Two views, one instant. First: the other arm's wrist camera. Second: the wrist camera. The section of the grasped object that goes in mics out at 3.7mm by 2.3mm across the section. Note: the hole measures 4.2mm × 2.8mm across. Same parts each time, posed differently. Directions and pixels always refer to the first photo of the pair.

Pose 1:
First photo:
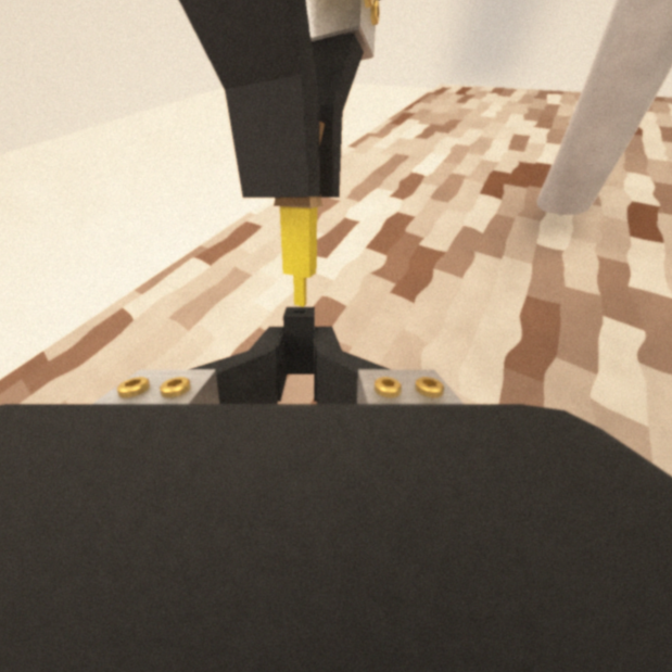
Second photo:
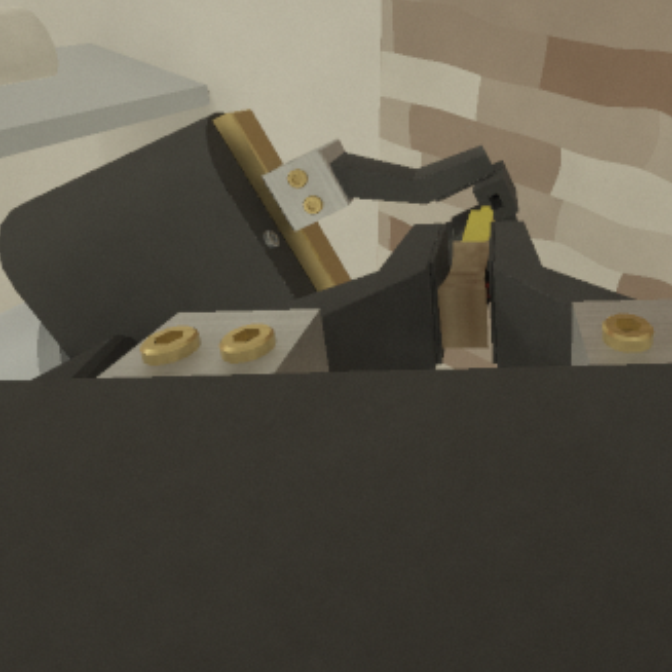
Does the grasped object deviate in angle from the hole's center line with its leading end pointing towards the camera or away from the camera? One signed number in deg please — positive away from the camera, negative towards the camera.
4.1
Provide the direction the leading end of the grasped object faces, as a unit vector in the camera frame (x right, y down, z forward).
[-0.02, 0.90, 0.44]

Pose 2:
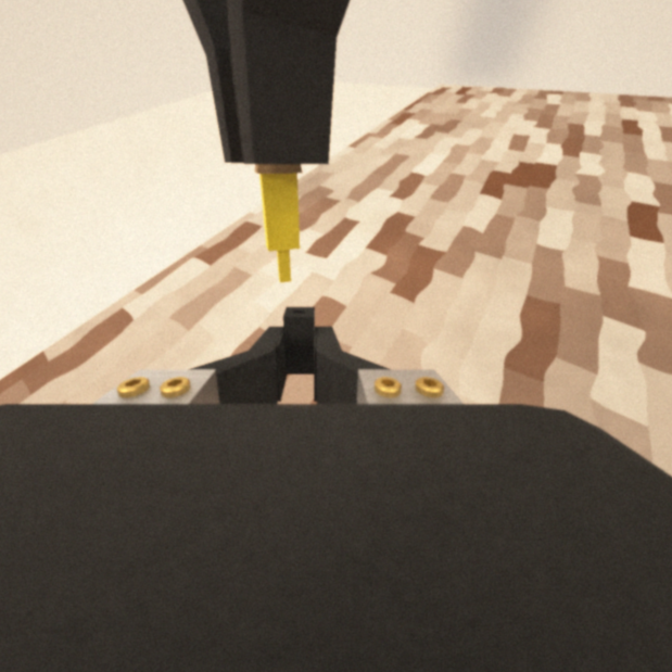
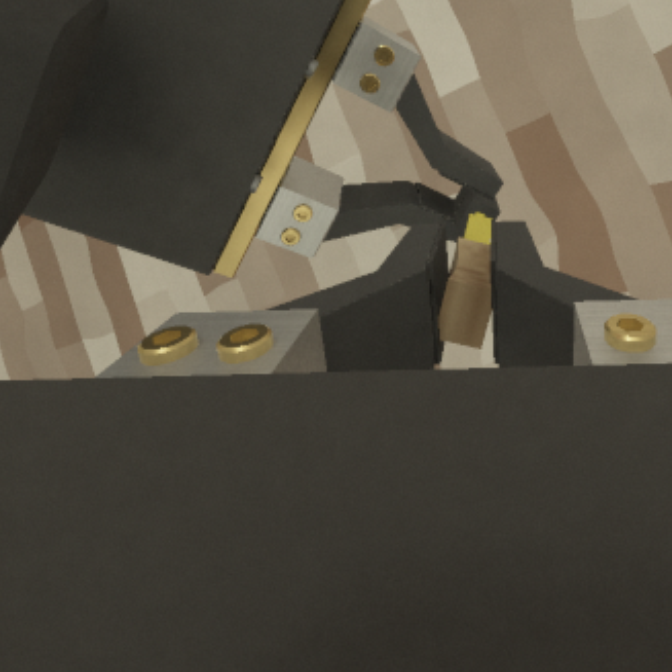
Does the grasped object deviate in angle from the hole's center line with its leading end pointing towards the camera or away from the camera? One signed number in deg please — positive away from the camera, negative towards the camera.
8.0
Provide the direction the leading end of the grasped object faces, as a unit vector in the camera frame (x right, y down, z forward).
[-0.01, 0.86, 0.50]

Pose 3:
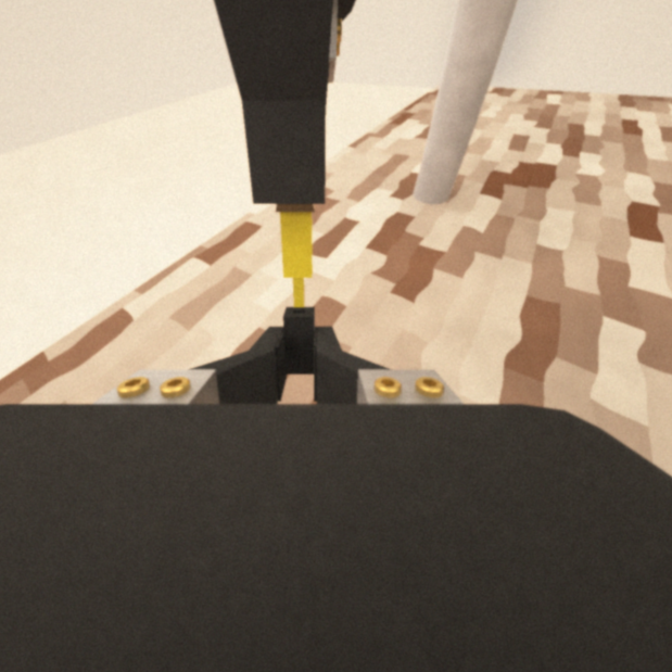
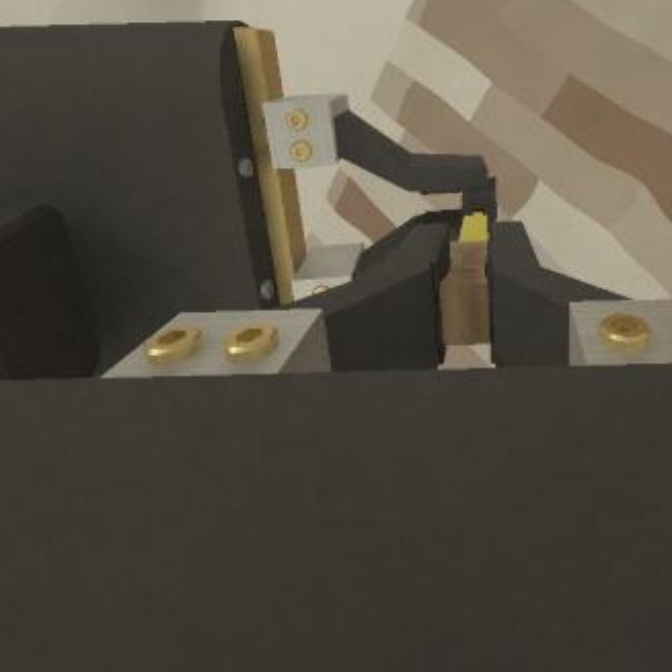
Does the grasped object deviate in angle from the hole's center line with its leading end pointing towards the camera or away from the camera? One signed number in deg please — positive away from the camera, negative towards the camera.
0.0
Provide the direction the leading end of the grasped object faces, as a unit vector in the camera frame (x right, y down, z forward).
[0.00, 0.93, 0.38]

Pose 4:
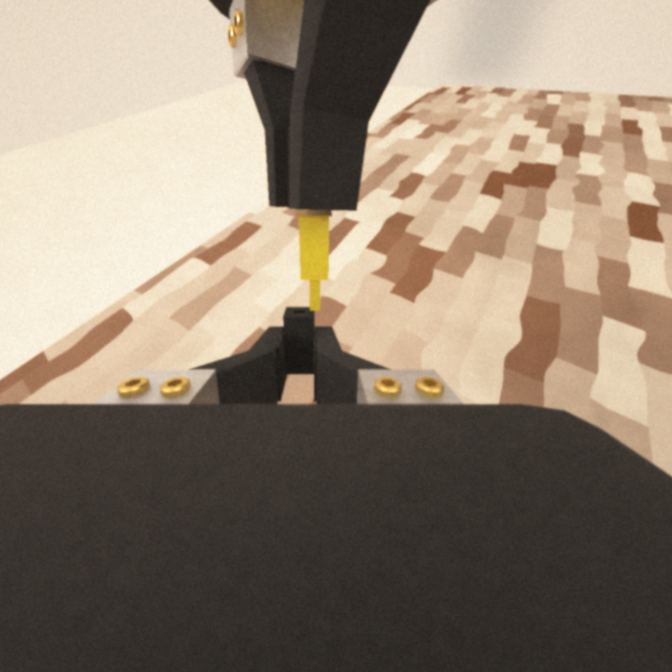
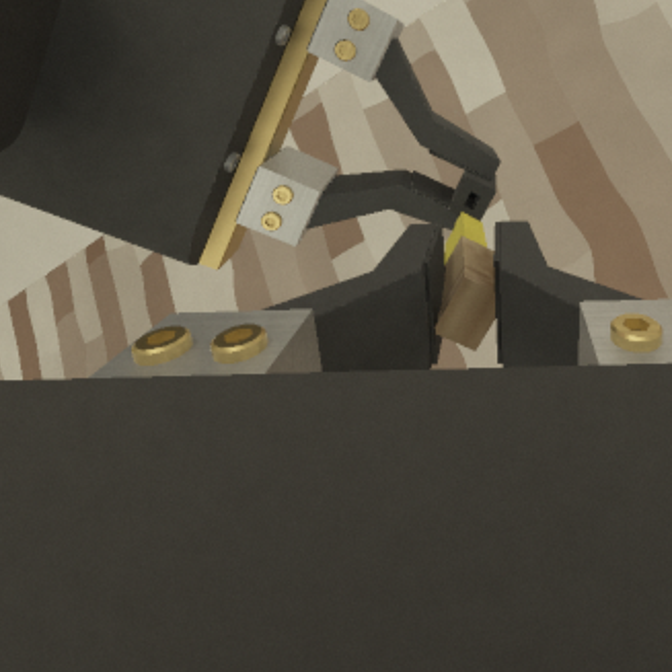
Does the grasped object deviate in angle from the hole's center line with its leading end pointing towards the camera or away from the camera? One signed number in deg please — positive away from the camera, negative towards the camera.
-5.2
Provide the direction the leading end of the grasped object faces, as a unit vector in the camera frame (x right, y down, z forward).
[0.00, 0.96, 0.29]

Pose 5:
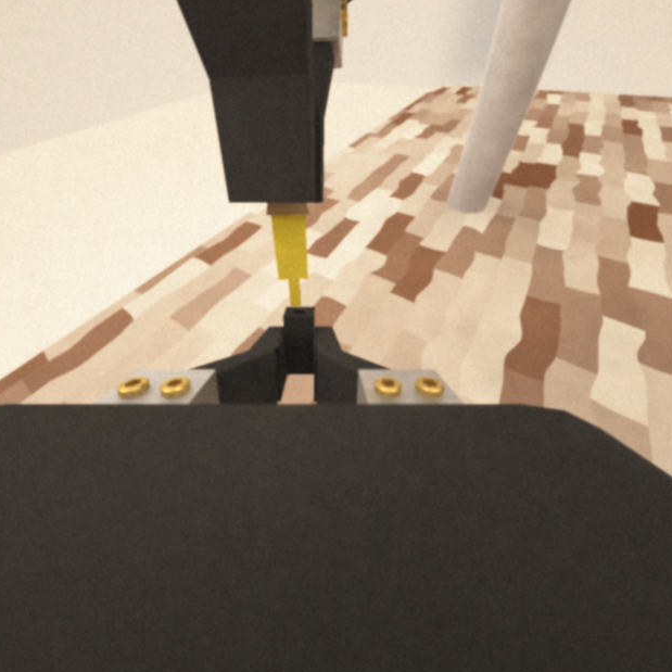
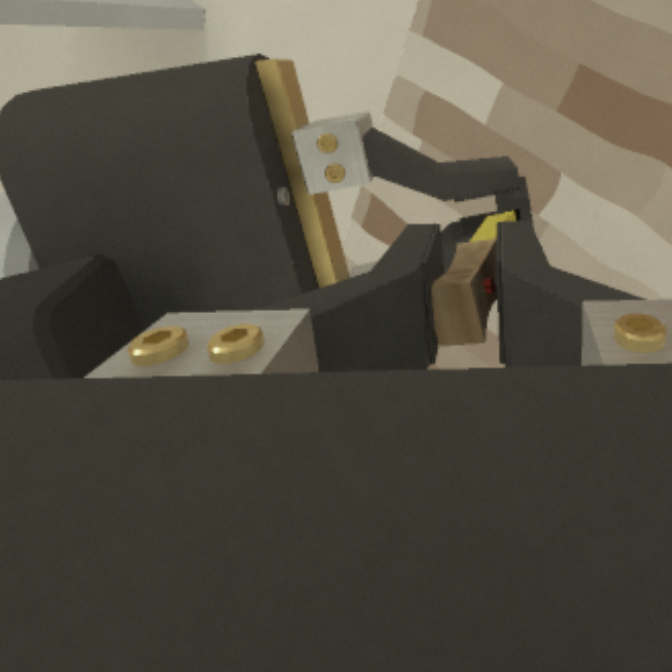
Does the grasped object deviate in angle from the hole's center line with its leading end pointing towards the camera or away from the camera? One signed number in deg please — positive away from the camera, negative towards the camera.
12.0
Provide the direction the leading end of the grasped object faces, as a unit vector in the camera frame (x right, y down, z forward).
[0.01, 0.83, 0.56]
